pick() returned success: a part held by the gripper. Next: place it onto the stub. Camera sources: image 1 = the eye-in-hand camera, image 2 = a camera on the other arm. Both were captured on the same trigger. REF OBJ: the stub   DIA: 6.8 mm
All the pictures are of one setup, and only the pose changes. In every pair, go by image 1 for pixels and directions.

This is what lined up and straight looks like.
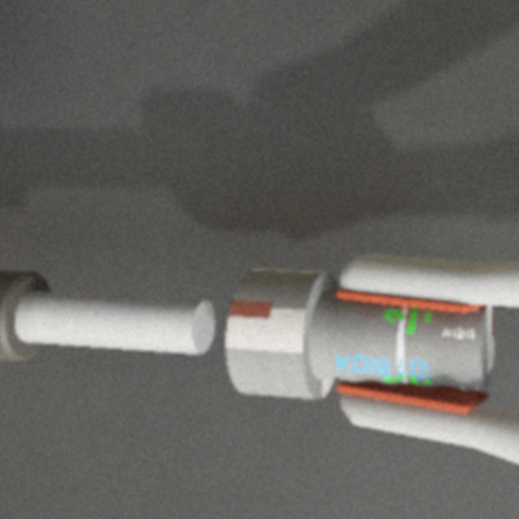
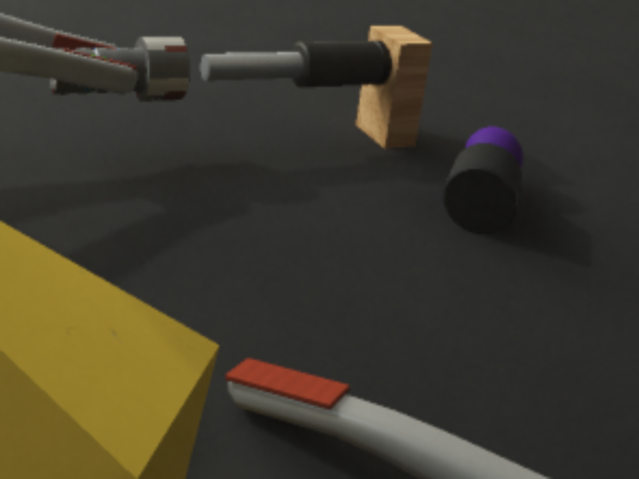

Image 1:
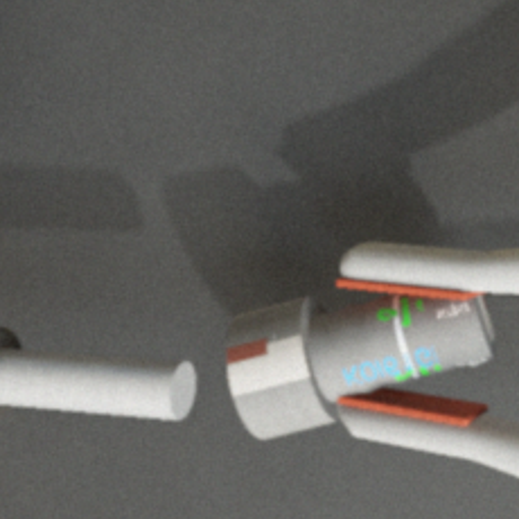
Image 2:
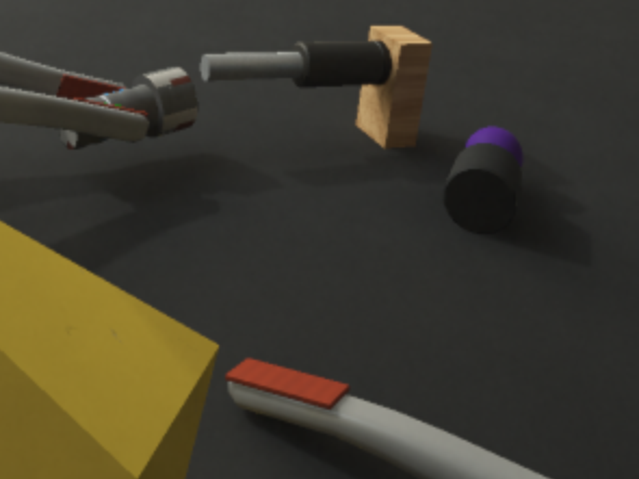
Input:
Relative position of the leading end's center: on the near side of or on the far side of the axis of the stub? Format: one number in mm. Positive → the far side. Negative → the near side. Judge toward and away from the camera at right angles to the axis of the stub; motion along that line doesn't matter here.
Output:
7.4
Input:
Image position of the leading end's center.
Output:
[251, 376]
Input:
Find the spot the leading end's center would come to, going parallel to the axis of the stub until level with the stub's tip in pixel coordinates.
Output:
[210, 373]

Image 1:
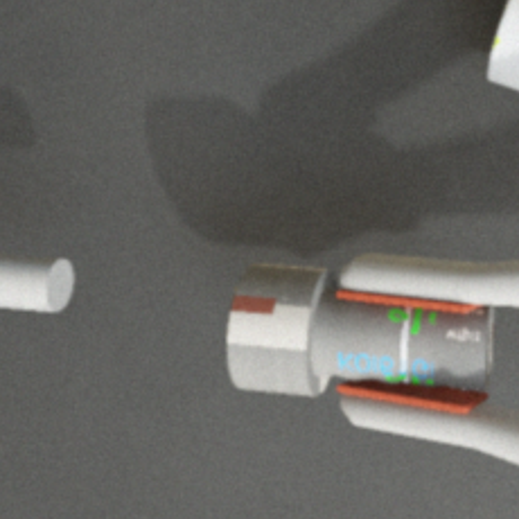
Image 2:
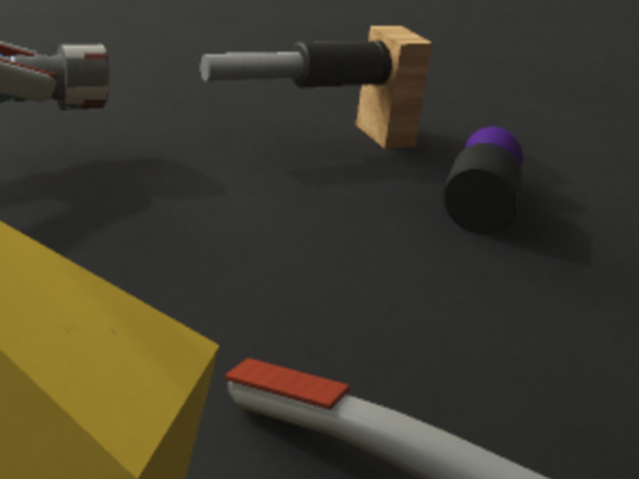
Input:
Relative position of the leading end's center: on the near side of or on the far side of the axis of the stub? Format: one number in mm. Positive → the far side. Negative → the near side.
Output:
3.5
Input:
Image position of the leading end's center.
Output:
[247, 324]
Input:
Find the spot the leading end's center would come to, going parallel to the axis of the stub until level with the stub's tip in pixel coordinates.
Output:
[69, 308]
